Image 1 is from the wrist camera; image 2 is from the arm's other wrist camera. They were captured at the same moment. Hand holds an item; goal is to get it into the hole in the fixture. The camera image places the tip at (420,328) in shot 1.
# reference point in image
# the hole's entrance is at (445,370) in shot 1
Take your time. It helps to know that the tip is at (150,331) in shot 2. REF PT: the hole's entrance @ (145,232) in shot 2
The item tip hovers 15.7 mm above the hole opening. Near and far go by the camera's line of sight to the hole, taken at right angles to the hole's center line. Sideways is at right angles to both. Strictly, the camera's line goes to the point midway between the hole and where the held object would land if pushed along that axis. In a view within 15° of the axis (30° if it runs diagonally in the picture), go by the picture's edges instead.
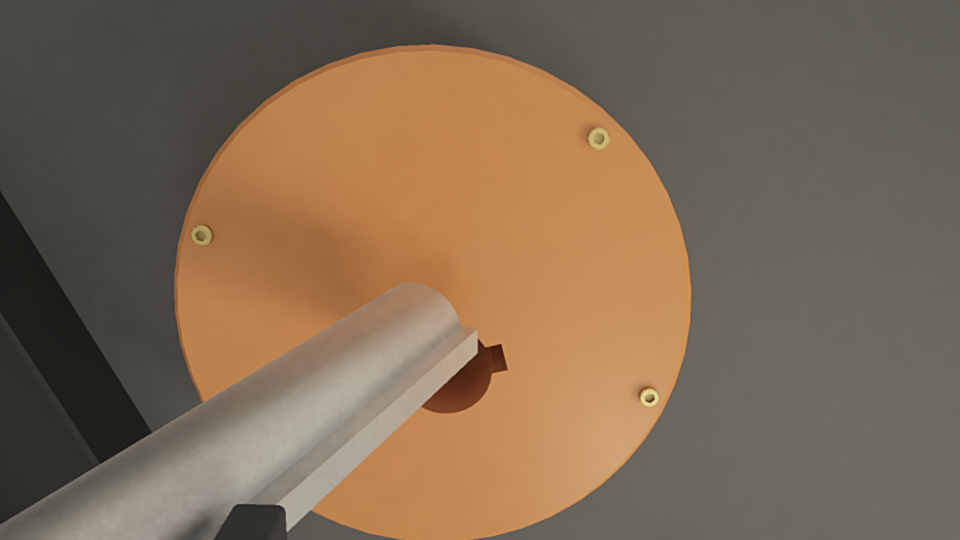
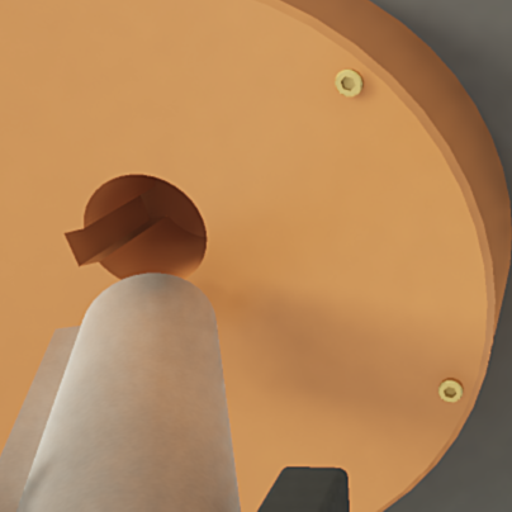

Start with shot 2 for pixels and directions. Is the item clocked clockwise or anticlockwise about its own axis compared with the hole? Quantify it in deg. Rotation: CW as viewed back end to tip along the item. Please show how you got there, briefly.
Across its tip, its midline runs from (69,342) to (226,320)
Matched to the hole, that would run from (74,360) to (222,304)
So it's rolled about 15° clockwise
So: Clockwise, 15°
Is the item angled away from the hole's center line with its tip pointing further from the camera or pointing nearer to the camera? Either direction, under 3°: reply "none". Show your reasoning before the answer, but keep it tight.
Tip at (150,331)
50 mm back along its center line: (142,414)
If it were straight, that would be at (11,459)
The difference has a component of 97.8 px nearer to the camera
At about 4.67 px/mm, that's 97.8 / 4.67 = 20.9 mm
Its back end leans asin(20.9 / 50) = 25° that way, so its tip points further from the camera
So: Further
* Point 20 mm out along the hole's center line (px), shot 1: (441,395)
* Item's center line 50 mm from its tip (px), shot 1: (308,411)
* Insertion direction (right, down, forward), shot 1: [0.00, -0.23, 0.97]
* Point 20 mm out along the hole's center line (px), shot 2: (100,263)
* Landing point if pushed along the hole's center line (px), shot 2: (181,303)
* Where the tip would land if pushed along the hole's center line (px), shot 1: (424,313)
